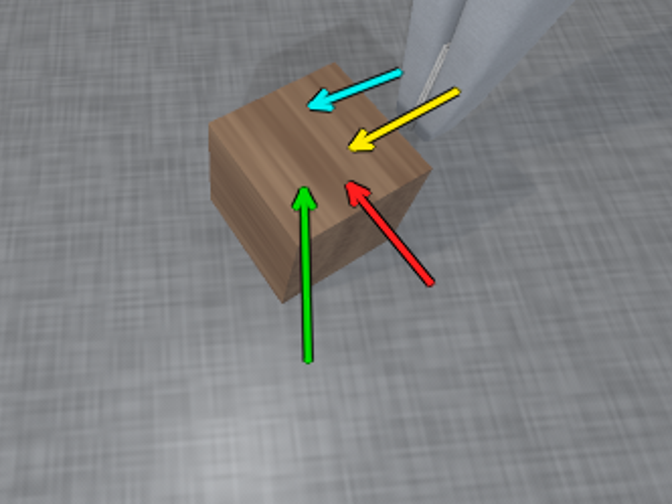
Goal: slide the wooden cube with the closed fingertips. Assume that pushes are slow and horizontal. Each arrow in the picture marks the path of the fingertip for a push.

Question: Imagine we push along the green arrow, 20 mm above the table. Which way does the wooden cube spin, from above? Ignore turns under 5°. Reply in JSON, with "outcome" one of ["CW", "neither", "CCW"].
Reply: {"outcome": "CW"}
